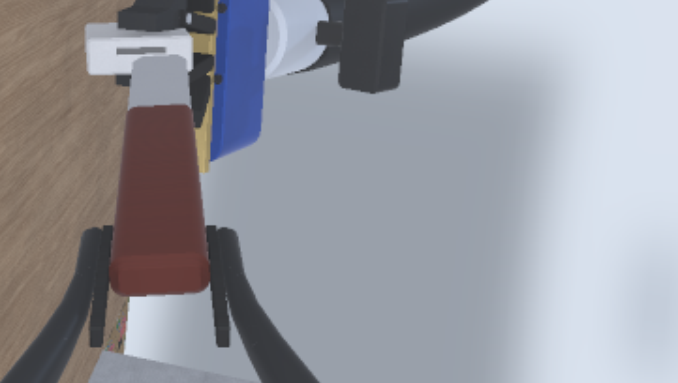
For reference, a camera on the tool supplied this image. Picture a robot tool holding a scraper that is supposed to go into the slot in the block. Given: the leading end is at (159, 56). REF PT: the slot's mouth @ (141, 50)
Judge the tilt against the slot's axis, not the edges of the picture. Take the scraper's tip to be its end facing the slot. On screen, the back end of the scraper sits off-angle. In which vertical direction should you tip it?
Up

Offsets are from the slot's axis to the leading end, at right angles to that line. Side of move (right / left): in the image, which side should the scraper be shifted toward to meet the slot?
Left

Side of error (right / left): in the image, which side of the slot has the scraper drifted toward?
Right

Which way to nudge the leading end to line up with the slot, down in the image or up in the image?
Down

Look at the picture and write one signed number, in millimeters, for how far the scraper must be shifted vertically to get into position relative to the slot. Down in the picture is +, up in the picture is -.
+3.7 mm

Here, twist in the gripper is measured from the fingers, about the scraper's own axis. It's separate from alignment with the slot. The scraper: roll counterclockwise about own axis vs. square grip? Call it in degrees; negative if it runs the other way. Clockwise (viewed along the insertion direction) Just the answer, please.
3

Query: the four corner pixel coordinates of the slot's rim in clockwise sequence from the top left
(116, 48), (166, 46), (166, 53), (116, 54)

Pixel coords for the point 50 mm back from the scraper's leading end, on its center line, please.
(159, 102)

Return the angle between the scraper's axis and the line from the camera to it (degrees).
17°

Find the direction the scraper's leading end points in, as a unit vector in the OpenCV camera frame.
[0.00, -0.37, 0.93]

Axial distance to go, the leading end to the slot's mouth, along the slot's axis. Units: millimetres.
Can't tell exactly when looking along the axis: probably 10 to 45 mm. A side view would settle it.

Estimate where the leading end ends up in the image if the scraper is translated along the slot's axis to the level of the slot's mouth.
(151, 41)

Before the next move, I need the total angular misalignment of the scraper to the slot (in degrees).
8°
